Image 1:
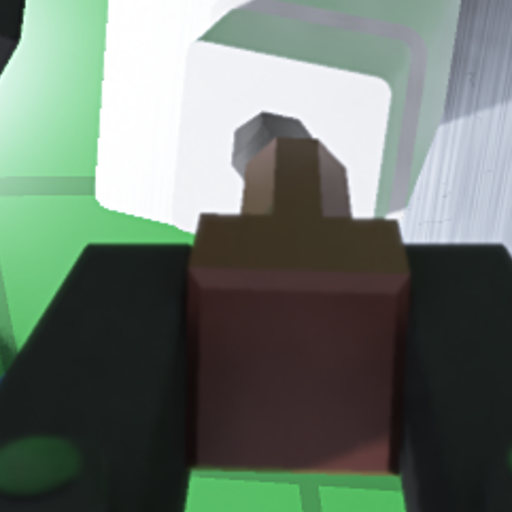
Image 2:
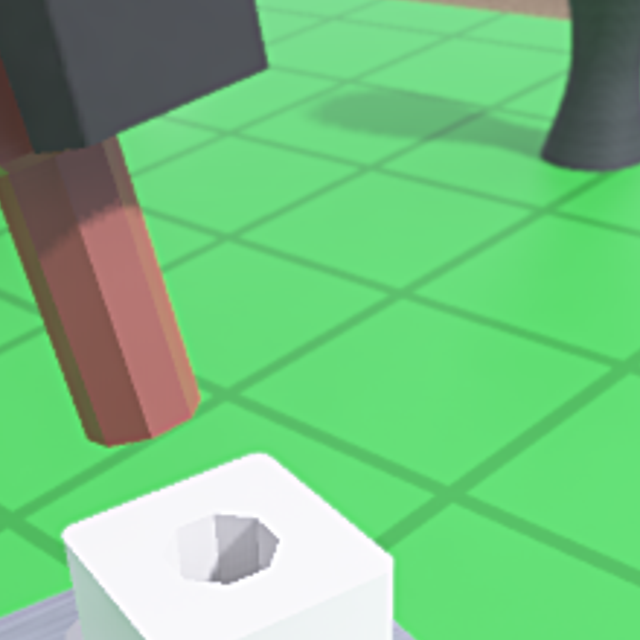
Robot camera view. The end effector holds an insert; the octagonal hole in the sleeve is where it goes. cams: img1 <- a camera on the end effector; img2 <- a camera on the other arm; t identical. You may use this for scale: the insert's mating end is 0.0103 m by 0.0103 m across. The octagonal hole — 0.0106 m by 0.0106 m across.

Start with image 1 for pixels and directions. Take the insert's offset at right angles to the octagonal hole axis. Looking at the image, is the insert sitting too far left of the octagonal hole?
No
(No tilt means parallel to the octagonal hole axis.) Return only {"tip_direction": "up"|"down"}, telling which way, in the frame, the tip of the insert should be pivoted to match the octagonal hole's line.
{"tip_direction": "up"}
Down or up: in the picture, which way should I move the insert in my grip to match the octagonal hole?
down
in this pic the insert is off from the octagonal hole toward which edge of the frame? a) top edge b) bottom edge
a
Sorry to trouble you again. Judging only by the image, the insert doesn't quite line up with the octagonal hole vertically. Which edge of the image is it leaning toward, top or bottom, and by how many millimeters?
Top, 3 mm
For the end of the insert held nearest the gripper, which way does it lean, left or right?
right
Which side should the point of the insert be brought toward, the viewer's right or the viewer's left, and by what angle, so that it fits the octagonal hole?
The viewer's right, 15°
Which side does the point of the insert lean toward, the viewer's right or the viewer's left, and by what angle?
The viewer's left, 15°
